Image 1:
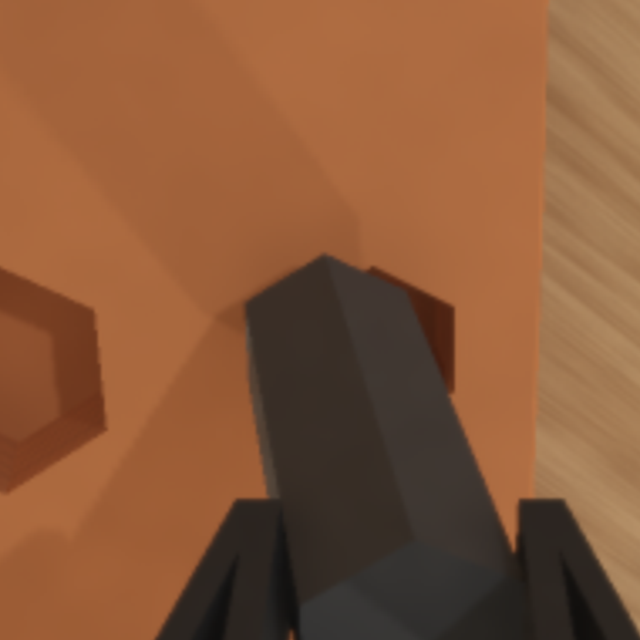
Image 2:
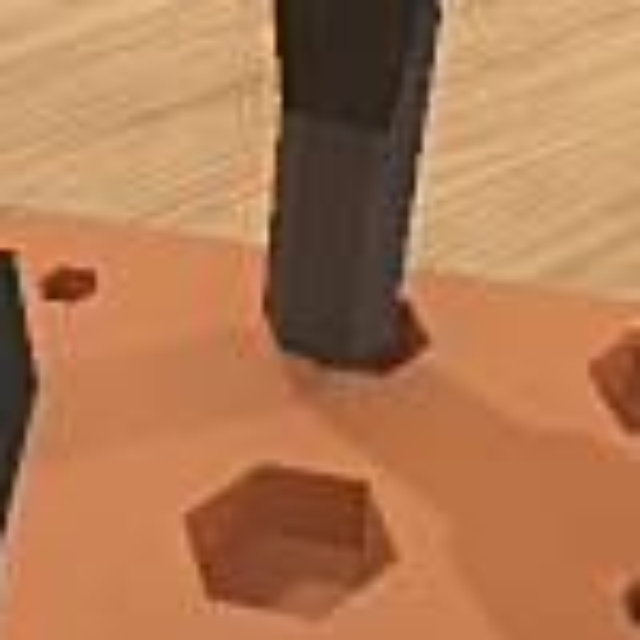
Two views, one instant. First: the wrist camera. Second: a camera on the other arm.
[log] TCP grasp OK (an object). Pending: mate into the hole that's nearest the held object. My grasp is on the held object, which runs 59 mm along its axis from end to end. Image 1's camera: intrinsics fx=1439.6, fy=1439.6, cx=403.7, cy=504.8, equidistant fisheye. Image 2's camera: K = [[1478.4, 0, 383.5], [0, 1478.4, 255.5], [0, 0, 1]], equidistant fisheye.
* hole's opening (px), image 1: (374, 354)
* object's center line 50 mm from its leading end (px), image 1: (395, 582)
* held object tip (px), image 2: (327, 324)
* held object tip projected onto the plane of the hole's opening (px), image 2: (327, 351)
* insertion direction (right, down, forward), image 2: [-0.03, 0.81, 0.59]
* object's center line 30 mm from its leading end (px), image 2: (345, 168)
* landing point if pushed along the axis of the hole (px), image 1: (322, 320)
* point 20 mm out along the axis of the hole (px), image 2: (366, 236)
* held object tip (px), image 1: (326, 338)
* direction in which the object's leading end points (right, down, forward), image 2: [-0.11, 0.82, 0.56]
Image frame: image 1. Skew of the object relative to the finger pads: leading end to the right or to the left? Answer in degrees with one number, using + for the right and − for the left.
-9.8
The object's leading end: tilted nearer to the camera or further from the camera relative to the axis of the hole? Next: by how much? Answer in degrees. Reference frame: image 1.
nearer, 4.9°
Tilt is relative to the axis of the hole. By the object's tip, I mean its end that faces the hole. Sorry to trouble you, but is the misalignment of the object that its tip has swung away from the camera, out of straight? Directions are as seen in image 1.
No
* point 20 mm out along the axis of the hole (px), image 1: (392, 422)
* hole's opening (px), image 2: (364, 333)
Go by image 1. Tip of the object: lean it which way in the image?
Right
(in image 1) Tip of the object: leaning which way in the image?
Left
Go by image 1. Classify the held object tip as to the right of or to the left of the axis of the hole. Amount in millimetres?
left, 5.3 mm
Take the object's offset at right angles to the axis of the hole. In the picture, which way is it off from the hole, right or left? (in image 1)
left
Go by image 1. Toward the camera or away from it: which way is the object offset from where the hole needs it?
Toward
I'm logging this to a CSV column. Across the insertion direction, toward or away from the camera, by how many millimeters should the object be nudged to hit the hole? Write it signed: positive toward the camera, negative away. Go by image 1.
-6.0
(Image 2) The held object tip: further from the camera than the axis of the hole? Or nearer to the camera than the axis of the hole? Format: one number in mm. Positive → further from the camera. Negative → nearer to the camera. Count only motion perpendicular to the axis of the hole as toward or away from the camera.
-5.0
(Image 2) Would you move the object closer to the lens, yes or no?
No
